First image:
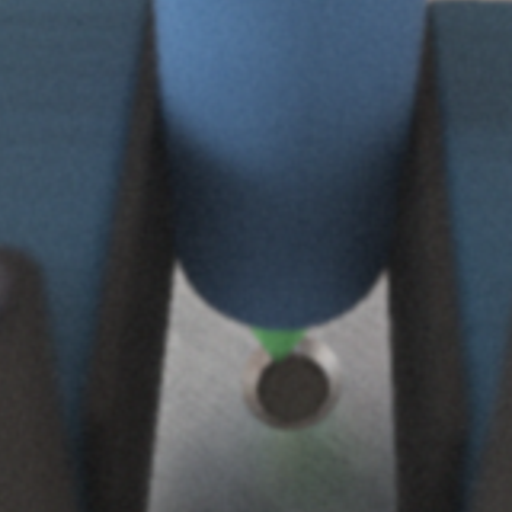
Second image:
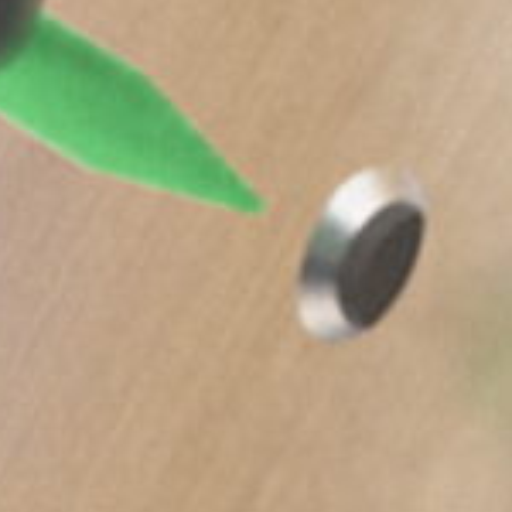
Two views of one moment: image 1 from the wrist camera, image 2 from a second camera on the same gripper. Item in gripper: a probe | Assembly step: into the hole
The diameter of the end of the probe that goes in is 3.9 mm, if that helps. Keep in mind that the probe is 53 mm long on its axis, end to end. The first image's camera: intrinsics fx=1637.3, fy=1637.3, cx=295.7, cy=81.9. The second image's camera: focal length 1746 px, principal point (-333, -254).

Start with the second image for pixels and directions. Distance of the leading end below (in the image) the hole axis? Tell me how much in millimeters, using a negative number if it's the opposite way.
0
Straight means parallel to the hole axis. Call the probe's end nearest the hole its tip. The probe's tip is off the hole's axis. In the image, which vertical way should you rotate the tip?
Up
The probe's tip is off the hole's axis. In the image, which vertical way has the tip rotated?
Down
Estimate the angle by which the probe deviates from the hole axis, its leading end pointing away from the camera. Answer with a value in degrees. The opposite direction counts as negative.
-5
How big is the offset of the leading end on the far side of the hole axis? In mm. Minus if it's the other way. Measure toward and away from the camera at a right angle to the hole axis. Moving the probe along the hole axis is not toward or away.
-1
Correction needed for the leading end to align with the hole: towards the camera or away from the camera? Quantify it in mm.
away, 1 mm
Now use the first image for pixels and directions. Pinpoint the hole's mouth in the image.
(291, 382)
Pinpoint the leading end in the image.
(277, 359)
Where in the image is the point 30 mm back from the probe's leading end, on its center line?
(287, 84)
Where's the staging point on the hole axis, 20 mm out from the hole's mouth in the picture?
(265, 237)
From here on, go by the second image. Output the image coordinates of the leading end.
(258, 208)
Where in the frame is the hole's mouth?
(359, 251)
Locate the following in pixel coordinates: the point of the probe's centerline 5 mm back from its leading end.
(135, 132)
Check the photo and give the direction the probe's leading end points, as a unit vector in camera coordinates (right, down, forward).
[0.85, 0.52, 0.00]
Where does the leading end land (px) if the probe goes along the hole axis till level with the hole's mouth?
(363, 264)
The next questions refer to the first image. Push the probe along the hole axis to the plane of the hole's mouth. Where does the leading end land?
(283, 386)
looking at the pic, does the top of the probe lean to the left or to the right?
right
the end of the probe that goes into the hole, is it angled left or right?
left
